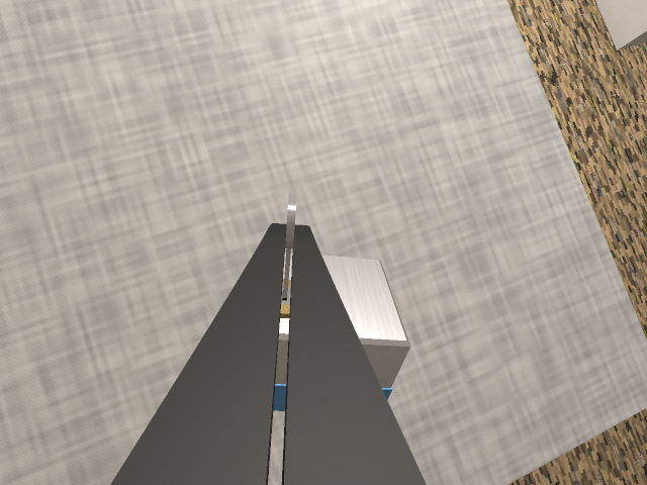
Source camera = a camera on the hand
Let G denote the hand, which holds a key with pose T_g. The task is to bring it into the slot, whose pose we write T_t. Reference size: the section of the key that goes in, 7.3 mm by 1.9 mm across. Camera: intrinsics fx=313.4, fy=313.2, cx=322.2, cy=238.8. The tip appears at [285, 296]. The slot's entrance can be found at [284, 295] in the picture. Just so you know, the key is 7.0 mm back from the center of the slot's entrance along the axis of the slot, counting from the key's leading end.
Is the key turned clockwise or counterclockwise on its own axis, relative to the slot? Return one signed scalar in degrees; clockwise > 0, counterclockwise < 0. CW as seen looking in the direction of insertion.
0
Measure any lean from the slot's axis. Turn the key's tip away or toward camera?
toward
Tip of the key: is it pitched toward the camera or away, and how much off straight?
Away, 2°
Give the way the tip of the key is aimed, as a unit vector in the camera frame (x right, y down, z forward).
[-0.12, 0.81, 0.57]
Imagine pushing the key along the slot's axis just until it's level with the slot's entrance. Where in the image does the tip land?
[283, 307]
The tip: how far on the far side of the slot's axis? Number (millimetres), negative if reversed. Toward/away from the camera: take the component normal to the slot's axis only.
-8.2
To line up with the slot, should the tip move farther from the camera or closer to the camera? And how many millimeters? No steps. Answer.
Farther, 8.2 mm
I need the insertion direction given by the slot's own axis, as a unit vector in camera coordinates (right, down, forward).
[-0.16, 0.83, 0.54]
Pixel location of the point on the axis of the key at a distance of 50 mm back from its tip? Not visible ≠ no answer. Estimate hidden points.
[292, 202]
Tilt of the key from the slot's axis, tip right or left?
Right
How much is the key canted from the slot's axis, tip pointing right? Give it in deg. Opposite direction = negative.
2
